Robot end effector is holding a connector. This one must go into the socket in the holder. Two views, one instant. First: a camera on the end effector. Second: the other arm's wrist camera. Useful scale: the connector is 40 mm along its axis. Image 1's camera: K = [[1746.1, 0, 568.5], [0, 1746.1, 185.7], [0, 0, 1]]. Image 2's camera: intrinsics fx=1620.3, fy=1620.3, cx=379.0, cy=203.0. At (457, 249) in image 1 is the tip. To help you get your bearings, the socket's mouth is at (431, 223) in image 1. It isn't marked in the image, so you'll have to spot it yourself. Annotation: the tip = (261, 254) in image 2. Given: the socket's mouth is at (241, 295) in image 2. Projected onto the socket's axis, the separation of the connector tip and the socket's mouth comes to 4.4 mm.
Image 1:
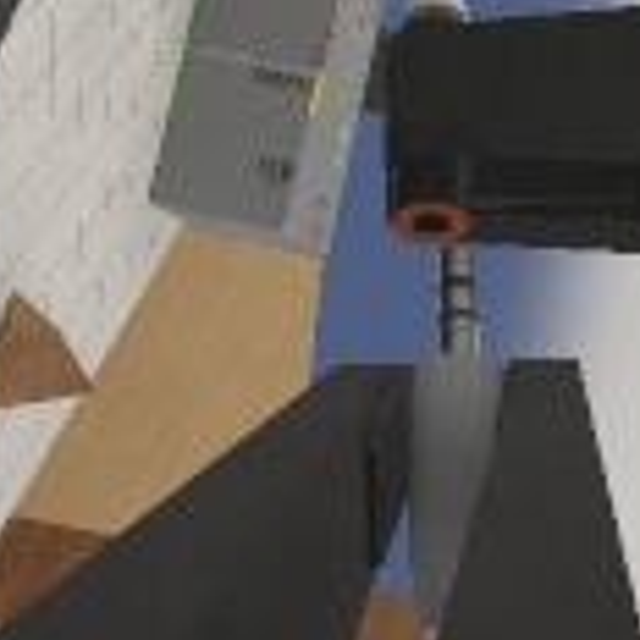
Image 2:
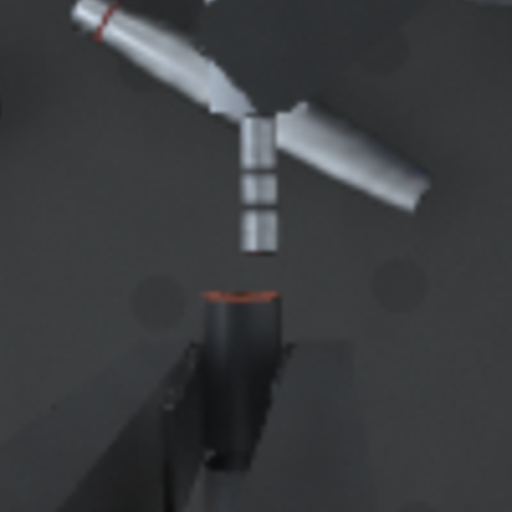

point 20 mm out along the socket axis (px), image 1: (427, 398)
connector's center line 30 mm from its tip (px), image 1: (458, 532)
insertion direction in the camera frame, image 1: [-0.03, -0.82, 0.57]
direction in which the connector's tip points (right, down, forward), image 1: [-0.04, -0.83, 0.56]
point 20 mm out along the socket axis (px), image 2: (240, 94)
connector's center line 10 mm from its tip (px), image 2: (258, 152)
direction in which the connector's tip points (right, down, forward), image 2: [0.02, 1.00, 0.08]
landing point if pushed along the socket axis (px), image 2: (261, 299)
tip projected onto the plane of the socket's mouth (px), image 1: (457, 213)
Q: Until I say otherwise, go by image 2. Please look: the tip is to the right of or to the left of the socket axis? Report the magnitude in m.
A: right, 0.0019 m
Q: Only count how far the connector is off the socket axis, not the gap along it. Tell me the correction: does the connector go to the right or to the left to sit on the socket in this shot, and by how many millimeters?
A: To the left, 1.9 millimeters
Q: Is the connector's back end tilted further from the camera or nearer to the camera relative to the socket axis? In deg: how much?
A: nearer, 1°
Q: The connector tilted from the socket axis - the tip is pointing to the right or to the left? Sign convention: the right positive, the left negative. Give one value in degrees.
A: +1
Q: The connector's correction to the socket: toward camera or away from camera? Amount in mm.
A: Away from camera, 2.8 mm.
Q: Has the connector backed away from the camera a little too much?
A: No
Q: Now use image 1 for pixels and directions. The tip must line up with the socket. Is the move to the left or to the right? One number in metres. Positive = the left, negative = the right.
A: +0.0027
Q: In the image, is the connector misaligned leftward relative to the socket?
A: No
